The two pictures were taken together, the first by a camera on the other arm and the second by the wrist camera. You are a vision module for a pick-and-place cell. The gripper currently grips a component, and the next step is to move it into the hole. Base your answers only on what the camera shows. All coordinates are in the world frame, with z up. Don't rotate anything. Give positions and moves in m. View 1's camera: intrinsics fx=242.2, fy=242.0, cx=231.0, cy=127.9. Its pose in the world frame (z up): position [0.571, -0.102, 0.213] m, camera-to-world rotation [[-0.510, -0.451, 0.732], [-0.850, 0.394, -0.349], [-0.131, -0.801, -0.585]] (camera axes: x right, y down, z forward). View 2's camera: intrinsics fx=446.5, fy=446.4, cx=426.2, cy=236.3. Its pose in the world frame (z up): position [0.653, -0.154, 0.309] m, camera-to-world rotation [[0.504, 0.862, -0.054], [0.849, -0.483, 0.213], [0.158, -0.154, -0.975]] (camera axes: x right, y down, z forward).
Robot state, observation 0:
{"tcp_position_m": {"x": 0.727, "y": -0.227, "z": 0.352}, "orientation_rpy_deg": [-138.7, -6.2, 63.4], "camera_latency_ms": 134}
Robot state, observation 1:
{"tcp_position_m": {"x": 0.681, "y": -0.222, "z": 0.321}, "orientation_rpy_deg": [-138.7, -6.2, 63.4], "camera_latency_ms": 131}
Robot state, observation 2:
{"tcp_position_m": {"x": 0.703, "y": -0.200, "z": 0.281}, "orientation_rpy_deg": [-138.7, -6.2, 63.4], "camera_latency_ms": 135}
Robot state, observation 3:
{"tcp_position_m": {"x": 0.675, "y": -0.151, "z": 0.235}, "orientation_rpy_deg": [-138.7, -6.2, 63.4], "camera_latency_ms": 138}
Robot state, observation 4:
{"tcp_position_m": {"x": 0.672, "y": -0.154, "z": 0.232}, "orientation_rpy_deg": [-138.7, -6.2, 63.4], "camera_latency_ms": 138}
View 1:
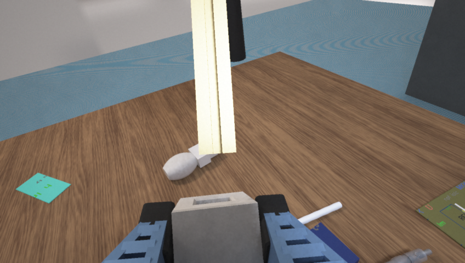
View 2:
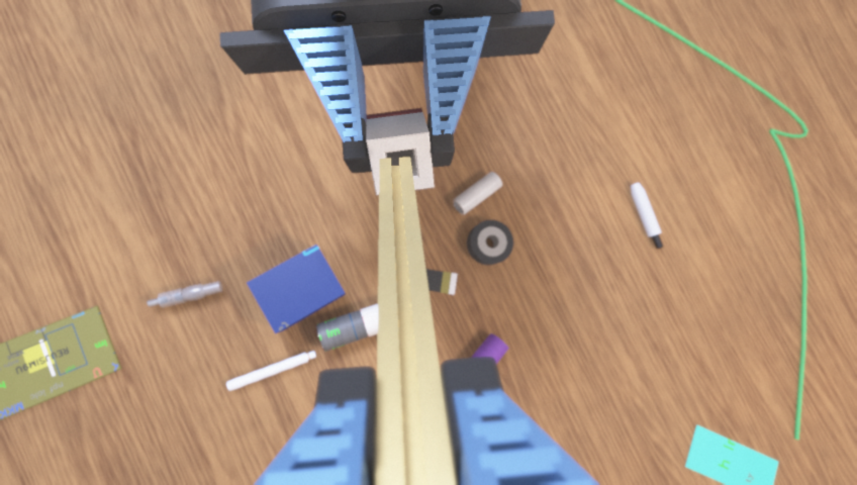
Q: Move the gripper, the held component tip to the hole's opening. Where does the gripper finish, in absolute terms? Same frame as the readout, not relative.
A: {"x": 0.668, "y": -0.148, "z": 0.220}
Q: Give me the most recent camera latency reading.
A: 138 ms
